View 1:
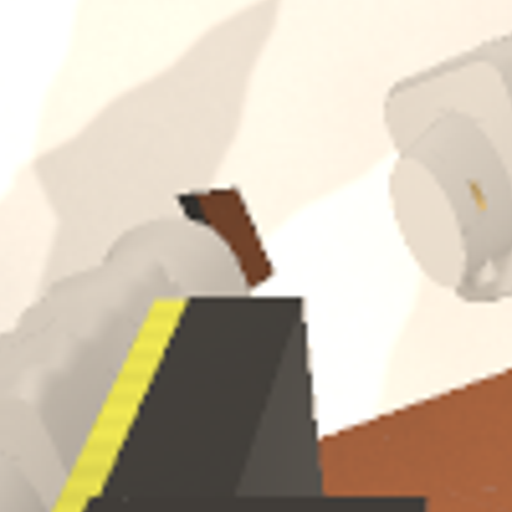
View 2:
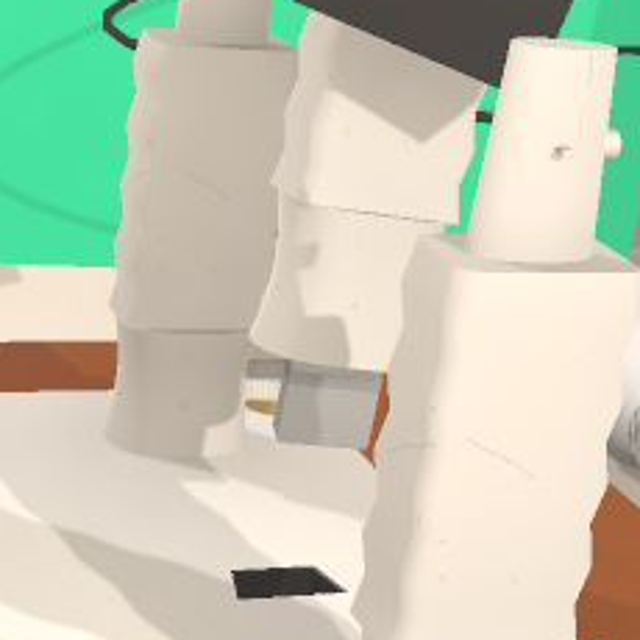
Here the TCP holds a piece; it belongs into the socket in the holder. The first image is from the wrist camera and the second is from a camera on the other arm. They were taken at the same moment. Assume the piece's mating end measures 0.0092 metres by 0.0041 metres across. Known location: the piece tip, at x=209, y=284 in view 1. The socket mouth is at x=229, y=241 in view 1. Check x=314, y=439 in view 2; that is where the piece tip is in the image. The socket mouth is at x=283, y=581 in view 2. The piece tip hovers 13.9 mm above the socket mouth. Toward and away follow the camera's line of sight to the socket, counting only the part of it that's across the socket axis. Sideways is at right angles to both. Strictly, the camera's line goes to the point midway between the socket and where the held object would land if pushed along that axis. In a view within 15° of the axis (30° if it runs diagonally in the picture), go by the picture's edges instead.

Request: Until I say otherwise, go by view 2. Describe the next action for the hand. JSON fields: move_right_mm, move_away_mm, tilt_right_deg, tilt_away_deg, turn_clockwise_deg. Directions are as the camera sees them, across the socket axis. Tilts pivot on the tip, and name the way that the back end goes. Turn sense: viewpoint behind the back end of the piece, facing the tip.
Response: {"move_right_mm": -1.0, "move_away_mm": -2.8, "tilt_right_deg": -4, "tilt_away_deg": -6, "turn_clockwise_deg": -3}
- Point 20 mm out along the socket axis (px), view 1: x=152, y=284
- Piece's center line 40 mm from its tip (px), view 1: x=78, y=447
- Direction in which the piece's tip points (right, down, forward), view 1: [0.00, -0.33, 0.94]
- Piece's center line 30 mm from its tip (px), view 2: x=380, y=129
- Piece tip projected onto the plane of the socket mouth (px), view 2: x=295, y=570
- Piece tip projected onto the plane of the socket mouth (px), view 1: x=258, y=254

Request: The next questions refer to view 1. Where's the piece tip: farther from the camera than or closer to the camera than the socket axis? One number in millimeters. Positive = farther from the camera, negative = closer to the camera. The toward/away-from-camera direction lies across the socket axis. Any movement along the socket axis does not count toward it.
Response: -1.7

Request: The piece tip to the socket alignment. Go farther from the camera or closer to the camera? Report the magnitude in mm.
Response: Farther, 1.7 mm
